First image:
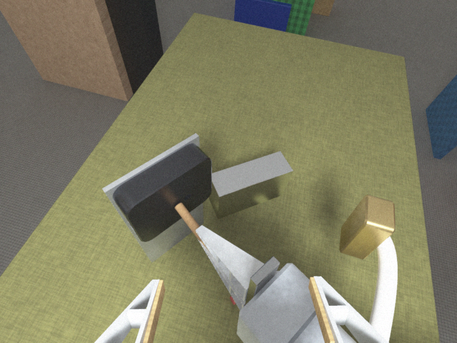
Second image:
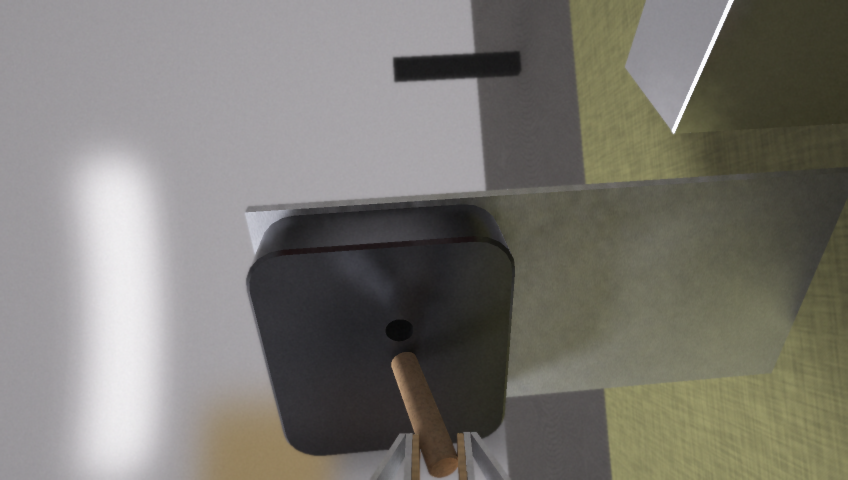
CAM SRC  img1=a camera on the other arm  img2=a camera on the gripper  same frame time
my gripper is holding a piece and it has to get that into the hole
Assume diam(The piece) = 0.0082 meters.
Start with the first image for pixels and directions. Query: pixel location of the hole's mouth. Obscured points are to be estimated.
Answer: [187, 197]
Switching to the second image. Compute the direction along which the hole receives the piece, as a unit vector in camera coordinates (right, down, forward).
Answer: [-0.09, -0.49, 0.87]
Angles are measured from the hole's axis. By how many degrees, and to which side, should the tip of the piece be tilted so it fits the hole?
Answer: 12° to the right
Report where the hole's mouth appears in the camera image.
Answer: [399, 330]
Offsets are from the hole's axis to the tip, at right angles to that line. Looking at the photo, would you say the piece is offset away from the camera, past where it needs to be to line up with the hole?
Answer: Yes
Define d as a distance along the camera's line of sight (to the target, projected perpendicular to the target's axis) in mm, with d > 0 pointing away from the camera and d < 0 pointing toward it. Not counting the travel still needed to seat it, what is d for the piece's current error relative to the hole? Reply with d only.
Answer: 12
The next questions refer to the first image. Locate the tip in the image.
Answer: [178, 205]
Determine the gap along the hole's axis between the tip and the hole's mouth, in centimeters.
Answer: 0.1
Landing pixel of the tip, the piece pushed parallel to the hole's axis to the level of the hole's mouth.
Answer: [177, 204]
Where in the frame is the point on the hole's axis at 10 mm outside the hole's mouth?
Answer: [194, 204]
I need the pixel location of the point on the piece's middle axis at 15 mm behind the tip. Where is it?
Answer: [187, 218]
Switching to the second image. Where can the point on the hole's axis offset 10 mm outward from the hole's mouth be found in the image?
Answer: [401, 353]
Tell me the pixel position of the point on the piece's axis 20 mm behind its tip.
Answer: [422, 410]
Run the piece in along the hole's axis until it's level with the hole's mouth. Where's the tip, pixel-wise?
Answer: [403, 359]
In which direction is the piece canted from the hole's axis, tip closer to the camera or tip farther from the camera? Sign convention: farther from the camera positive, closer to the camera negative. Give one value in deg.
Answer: -1
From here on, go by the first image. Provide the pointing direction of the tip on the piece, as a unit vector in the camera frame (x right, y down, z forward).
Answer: [-0.62, -0.75, 0.20]
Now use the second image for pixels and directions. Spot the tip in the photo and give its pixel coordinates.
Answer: [403, 361]
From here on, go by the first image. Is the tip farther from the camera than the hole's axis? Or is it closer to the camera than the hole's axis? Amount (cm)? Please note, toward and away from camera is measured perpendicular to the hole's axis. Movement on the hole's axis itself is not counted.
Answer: 0.2 cm closer
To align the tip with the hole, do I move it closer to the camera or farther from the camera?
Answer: Farther
